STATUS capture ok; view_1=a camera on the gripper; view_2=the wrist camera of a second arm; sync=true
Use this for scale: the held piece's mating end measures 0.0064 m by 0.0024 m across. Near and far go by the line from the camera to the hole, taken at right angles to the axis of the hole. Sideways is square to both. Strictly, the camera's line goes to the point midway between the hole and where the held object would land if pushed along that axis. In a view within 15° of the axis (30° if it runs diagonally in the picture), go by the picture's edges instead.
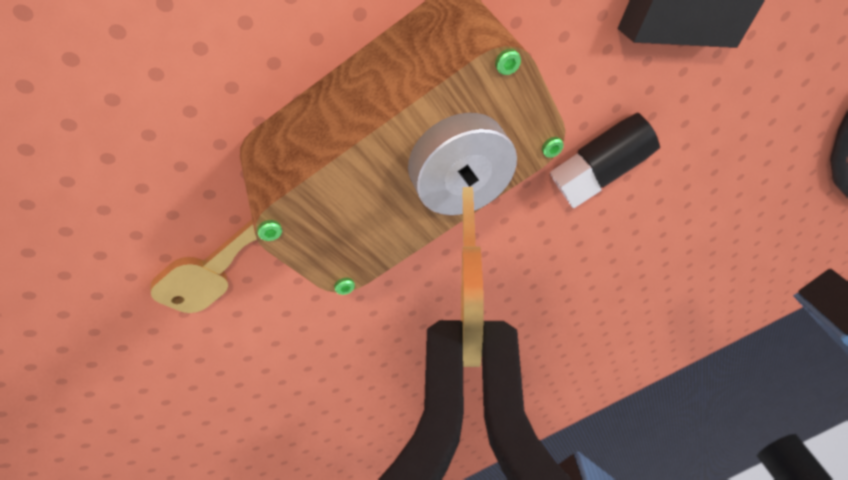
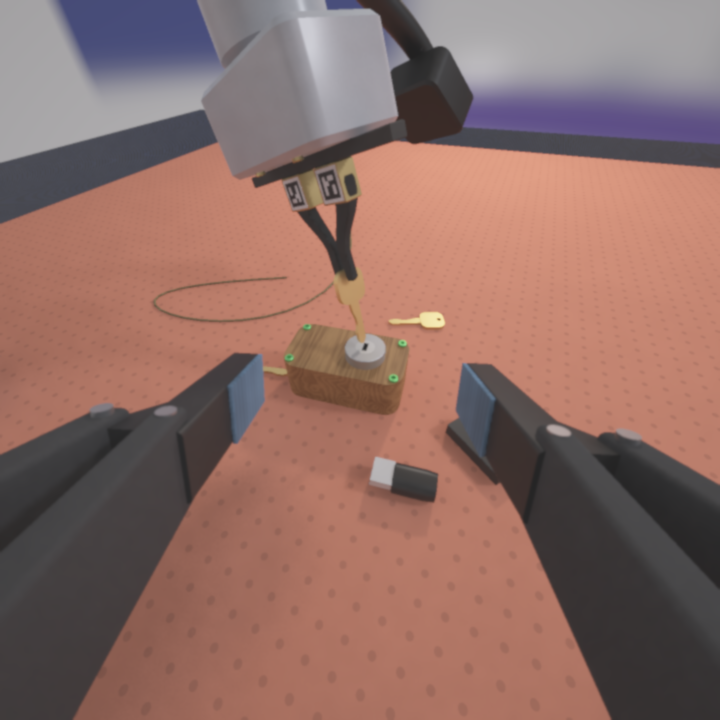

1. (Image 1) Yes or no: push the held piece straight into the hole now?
No. Swing the held piece's back end 16 deg right and 14 deg to the far side, pivoting on its tip. Twist it 29 deg counterclockwise, as seen from its back end. Move the held piece 0.20 cm right. Then guide it straight in.
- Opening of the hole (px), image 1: (468, 175)
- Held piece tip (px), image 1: (467, 190)
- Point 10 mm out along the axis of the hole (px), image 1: (484, 202)
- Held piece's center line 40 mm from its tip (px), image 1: (471, 317)
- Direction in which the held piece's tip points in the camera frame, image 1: [0.03, -0.66, 0.75]
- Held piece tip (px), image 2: (362, 342)
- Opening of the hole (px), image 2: (365, 346)
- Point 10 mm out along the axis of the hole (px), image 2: (365, 335)
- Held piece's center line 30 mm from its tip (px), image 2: (352, 297)
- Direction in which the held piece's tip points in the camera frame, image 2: [0.21, 0.88, 0.43]
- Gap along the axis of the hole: 0.36 cm
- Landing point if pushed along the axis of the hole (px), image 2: (362, 346)
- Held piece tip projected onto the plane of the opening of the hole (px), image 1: (461, 180)
